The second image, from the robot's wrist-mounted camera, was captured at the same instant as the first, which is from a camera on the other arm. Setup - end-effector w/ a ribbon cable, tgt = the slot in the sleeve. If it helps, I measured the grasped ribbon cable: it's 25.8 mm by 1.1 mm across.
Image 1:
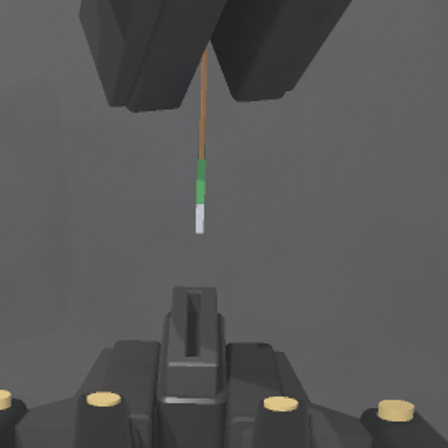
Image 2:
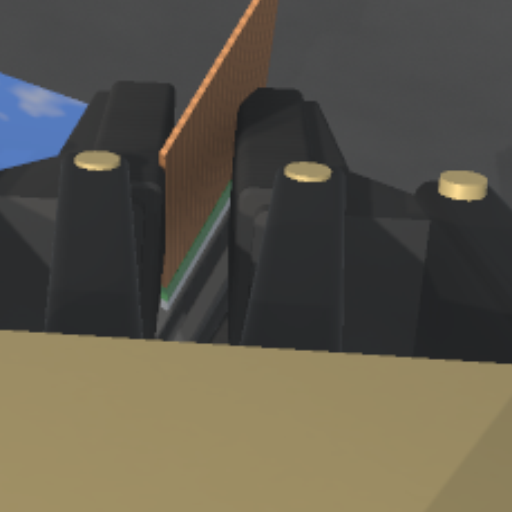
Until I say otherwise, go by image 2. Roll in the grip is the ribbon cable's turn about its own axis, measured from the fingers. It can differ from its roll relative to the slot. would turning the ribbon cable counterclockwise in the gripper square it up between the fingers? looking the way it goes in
yes
